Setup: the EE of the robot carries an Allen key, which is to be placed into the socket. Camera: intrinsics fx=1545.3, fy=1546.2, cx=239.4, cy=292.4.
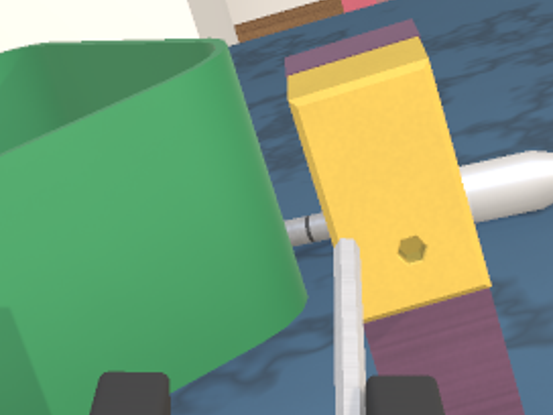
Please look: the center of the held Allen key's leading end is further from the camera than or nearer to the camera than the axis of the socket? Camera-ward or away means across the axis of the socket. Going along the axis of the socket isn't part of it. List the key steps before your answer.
Tip at (346, 248), socket at (411, 250)
Gap along the axis ≈ 8.8 mm
Pushed straight in, it lands at (343, 227)
Its miss has a component of 36.0 px nearer to the camera
Scale that way ≈ 6.91 px/mm
Offset = 36.0 / 6.91 = 5.2 mm
Answer: nearer
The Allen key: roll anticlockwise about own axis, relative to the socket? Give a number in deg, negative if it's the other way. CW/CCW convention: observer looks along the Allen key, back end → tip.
-18
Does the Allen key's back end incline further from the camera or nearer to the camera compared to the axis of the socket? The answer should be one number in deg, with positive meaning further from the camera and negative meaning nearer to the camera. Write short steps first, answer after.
If it were straight, the Allen key would be seen about 19° from end-on
It's seen about 25° from end-on
Its back end leans 25 - 19 = 6° further from the camera, so its tip points nearer to the camera
Answer: 6
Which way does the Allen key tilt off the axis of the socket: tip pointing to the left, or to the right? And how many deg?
3° right
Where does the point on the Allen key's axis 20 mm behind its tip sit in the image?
(348, 318)
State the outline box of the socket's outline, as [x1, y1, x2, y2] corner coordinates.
[398, 237, 425, 263]
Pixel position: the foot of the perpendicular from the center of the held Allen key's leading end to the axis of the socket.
(417, 272)
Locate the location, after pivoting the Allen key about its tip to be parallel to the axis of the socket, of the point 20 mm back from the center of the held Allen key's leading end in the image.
(354, 301)
